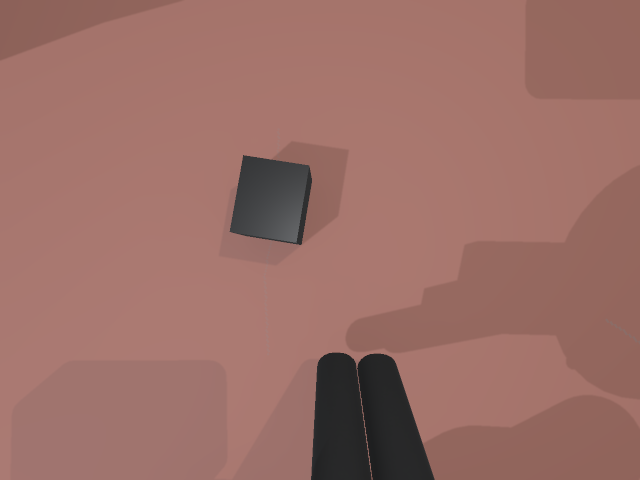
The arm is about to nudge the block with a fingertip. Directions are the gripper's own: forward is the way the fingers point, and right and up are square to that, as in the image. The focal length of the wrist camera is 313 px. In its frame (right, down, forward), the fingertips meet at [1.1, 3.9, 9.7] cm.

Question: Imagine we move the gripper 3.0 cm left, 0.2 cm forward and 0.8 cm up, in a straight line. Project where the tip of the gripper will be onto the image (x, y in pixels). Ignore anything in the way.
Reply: [260, 337]

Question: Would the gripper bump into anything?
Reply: No.

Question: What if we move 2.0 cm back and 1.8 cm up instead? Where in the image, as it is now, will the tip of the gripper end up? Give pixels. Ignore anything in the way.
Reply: [367, 352]

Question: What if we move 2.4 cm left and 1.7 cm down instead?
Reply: [281, 408]

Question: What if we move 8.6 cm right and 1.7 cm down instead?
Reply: [625, 420]
